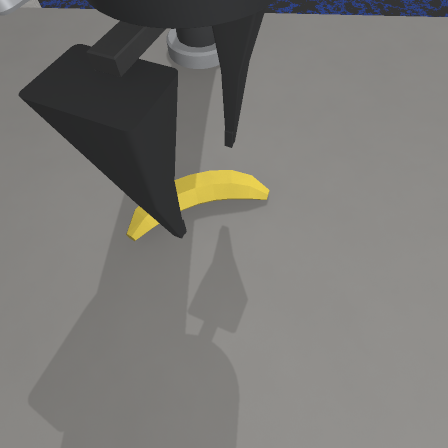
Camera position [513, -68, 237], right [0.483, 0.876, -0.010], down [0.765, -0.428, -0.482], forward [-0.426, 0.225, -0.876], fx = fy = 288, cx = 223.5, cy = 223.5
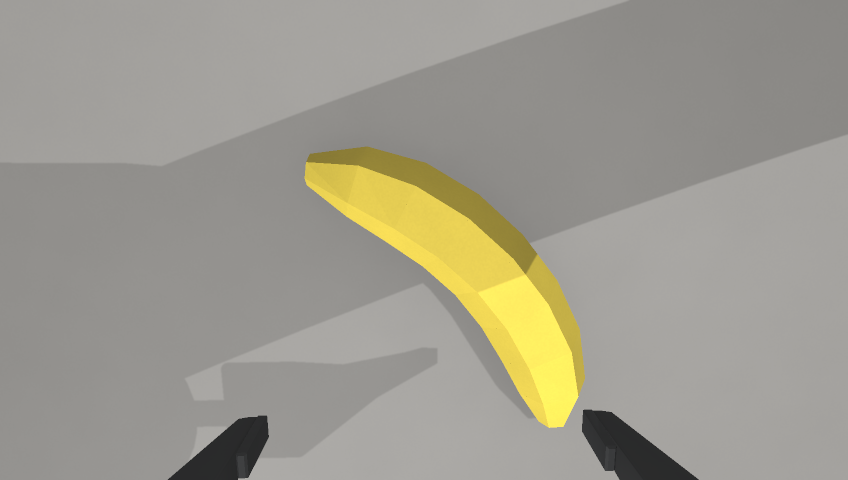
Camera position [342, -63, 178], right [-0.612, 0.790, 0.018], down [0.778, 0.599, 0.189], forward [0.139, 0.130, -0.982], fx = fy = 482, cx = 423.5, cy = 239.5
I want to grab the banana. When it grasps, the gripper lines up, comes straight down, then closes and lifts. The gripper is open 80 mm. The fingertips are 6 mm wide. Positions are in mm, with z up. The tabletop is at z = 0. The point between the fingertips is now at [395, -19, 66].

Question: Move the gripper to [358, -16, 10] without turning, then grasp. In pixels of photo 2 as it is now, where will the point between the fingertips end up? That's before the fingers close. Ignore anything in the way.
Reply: [492, 264]

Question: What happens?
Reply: It's held firmly, and lifts cleanly.

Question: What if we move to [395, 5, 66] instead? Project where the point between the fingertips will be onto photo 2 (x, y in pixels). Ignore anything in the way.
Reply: [499, 473]

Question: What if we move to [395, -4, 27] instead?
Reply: [459, 384]

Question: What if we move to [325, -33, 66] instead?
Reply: [566, 168]

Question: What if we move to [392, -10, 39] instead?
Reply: [454, 384]
